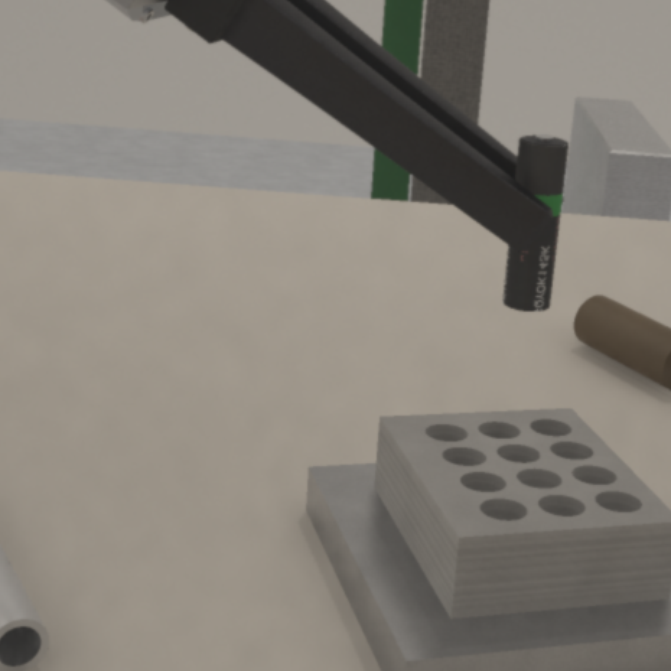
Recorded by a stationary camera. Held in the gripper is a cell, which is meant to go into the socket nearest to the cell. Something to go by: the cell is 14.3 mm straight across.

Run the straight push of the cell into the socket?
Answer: Yes. It's lined up and straight, so slide it straight in.
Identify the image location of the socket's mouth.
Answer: x=503, y=509
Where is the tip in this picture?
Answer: x=526, y=304
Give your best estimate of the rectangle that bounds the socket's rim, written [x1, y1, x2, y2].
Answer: [479, 498, 527, 520]
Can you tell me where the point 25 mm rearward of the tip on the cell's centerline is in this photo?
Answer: x=534, y=224
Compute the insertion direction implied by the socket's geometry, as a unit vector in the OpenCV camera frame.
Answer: [-0.08, 0.94, 0.33]
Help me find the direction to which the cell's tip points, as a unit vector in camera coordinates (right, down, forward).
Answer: [-0.08, 0.94, 0.33]
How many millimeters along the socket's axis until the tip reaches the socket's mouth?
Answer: 67.9 mm
